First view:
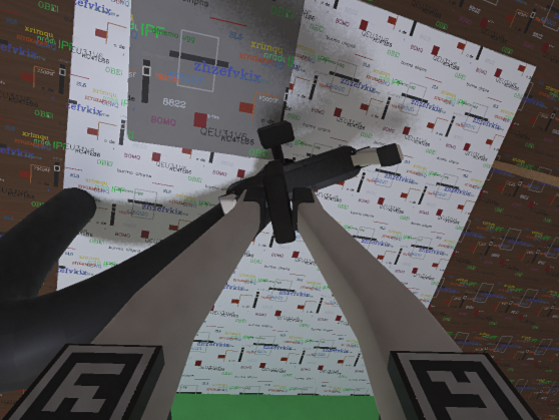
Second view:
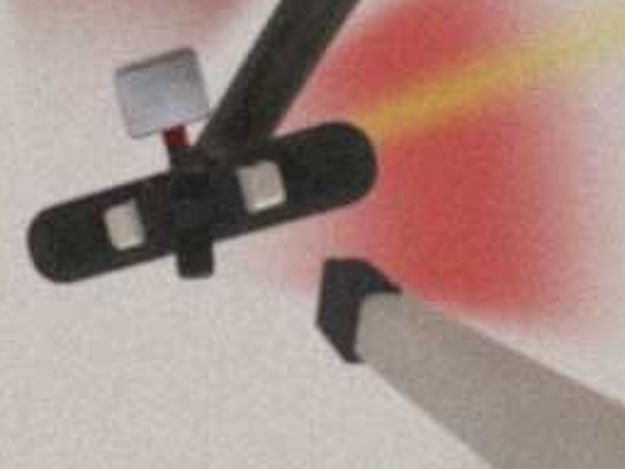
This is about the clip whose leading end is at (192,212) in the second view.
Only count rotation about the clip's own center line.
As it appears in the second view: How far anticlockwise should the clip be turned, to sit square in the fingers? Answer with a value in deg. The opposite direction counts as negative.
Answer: 12
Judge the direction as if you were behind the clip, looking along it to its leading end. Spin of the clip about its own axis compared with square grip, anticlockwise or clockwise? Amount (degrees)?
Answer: 12° anticlockwise
